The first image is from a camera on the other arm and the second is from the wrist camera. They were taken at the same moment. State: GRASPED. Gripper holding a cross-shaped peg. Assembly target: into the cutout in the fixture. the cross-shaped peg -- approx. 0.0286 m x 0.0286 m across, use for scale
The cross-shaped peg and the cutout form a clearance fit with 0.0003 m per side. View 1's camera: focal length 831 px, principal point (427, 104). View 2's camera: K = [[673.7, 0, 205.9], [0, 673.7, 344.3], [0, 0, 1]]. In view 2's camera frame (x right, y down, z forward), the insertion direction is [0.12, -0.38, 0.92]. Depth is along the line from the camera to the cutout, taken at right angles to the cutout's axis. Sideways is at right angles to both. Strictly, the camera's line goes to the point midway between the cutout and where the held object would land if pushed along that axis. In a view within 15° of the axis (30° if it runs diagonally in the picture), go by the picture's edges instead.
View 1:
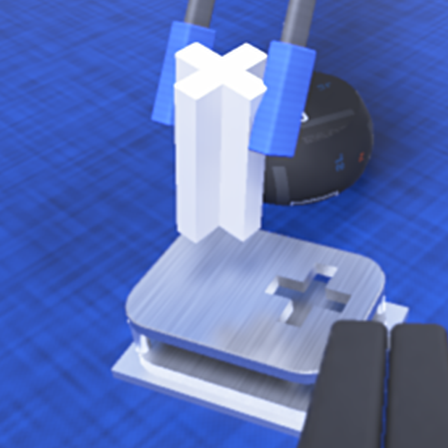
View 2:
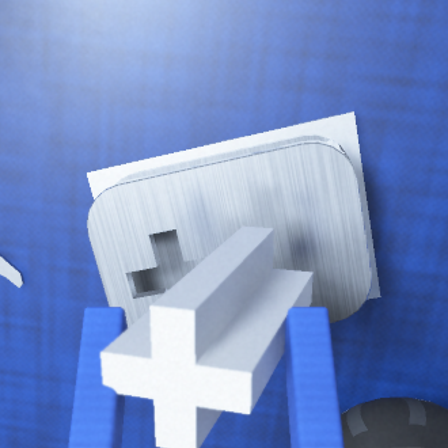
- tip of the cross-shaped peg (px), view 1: (218, 212)
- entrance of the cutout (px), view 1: (308, 293)
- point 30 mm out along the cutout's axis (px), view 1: (300, 228)
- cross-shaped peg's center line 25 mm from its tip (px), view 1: (220, 157)
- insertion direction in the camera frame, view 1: [0.01, 0.83, 0.55]
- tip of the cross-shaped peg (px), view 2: (256, 282)
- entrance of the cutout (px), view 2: (173, 277)
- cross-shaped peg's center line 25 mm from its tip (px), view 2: (228, 316)
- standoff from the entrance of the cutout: 31 mm
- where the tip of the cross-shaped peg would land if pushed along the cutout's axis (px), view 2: (262, 251)
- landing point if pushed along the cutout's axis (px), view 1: (231, 279)

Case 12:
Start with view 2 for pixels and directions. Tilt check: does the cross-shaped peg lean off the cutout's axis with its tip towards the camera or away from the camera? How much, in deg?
5 degrees towards

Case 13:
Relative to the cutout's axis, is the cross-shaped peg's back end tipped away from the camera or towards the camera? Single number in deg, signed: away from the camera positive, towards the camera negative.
5

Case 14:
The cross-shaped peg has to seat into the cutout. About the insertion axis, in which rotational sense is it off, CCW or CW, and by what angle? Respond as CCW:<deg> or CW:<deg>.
CW:13

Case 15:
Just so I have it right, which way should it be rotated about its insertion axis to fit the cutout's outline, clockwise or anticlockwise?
Anticlockwise

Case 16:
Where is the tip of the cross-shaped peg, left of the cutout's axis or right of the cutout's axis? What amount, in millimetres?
22 mm right

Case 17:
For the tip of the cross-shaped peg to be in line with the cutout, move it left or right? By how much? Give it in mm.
22 mm left

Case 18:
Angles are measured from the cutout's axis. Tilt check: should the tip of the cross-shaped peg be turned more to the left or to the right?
left

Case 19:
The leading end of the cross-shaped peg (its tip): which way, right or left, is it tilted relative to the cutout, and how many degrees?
Right, 10°

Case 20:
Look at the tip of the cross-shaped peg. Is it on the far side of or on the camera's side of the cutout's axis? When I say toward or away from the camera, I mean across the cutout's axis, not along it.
camera's side

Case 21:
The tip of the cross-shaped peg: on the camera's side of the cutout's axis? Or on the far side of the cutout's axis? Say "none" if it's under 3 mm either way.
camera's side

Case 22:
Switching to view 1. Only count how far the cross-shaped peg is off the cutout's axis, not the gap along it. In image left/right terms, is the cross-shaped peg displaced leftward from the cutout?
Yes

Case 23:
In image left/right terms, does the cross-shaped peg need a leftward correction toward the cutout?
No
